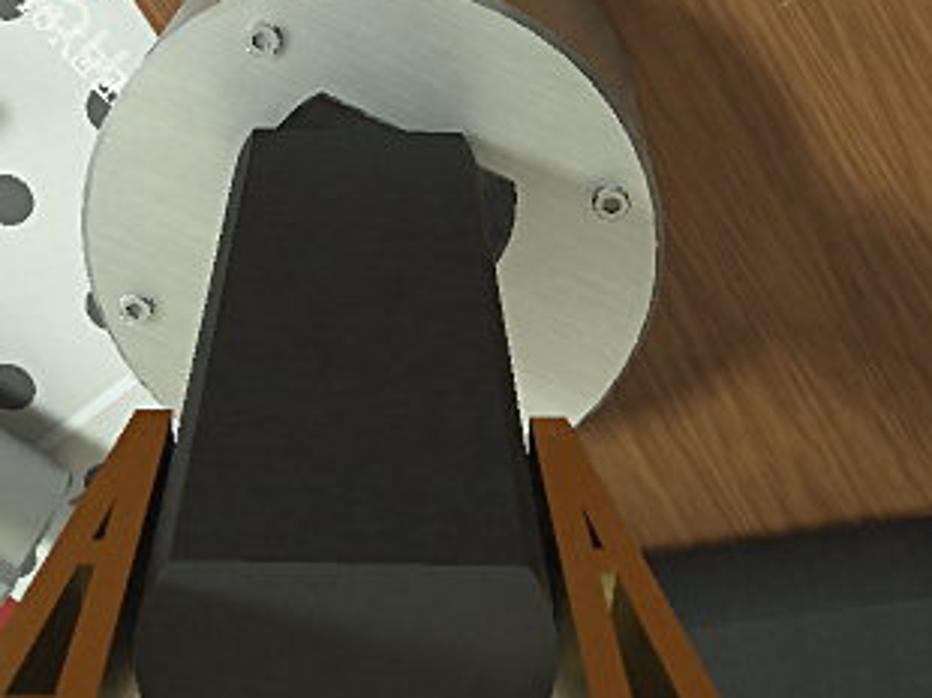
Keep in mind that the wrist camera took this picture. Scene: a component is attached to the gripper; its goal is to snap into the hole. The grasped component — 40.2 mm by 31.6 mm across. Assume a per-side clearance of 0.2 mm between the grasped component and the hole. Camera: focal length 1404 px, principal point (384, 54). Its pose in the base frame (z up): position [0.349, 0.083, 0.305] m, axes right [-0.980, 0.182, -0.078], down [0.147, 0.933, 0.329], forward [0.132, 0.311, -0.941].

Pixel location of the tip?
(356, 195)

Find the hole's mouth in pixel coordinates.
(385, 200)

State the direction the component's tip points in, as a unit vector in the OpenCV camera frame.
[-0.01, -0.35, 0.94]

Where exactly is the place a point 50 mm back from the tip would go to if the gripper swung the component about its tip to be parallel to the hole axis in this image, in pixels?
(318, 361)

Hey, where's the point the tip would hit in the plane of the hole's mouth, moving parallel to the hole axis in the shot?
(357, 190)

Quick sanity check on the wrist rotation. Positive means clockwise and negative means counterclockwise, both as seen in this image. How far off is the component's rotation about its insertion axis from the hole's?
-23.6°

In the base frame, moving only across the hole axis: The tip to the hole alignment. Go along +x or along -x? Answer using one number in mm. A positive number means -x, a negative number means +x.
4.1

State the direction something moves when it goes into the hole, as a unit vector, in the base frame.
[0.00, 0.00, -1.00]

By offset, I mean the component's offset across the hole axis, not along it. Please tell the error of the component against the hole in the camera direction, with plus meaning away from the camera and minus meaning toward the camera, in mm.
-0.8 mm

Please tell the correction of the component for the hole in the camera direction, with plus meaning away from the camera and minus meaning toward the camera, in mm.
+0.8 mm

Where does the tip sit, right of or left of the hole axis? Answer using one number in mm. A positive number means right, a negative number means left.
-4.7

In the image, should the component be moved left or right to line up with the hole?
Right

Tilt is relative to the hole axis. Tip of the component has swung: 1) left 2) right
1

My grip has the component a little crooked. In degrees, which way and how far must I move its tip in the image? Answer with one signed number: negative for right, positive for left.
-5.1°

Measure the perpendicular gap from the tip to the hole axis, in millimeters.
4.7 mm
